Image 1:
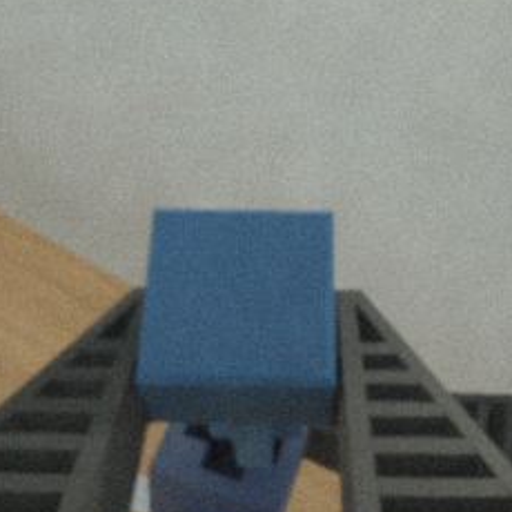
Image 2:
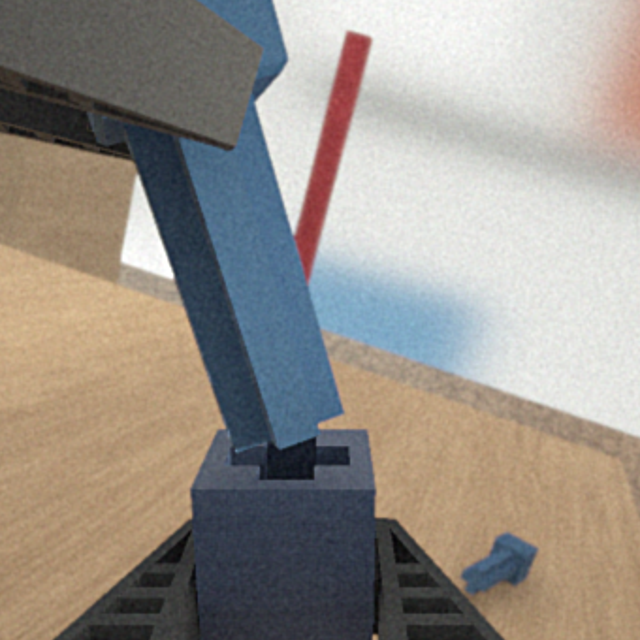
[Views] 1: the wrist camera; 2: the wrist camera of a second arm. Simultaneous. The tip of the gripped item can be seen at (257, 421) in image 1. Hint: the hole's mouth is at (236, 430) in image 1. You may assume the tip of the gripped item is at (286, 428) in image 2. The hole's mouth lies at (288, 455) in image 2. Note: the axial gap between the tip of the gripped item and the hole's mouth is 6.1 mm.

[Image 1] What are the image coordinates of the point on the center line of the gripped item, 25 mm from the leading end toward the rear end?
(252, 385)
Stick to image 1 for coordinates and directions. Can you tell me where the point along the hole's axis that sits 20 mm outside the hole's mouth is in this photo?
(241, 378)
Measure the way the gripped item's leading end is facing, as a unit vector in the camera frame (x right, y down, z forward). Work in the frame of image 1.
[-0.01, 0.47, 0.88]
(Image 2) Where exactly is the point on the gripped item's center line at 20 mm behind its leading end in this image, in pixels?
(247, 303)
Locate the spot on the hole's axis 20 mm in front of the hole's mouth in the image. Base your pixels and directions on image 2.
(285, 334)
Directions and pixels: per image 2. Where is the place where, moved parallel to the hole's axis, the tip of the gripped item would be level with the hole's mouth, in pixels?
(287, 464)
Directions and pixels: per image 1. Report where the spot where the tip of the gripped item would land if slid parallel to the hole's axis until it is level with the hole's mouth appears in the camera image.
(255, 436)
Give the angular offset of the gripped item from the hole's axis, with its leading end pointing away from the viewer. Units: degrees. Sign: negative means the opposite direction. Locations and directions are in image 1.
15
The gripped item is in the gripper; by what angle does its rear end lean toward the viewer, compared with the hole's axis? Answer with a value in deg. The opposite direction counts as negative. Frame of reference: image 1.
15
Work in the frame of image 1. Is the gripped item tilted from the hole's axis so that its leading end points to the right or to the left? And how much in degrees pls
4° right
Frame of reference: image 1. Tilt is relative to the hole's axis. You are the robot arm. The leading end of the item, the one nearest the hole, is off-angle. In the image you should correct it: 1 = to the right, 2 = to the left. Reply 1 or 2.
2
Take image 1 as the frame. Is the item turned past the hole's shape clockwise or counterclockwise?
counterclockwise
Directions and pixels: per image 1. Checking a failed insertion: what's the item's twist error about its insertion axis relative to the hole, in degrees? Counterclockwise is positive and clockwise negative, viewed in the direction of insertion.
17°
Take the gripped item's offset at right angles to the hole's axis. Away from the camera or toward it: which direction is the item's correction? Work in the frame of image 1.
Away from the camera.
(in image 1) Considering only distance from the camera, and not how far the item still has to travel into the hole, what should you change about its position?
Move it farther from the camera
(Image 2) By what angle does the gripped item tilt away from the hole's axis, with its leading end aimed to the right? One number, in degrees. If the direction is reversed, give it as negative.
16
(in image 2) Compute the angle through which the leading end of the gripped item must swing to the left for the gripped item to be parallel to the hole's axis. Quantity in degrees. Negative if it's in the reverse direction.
16
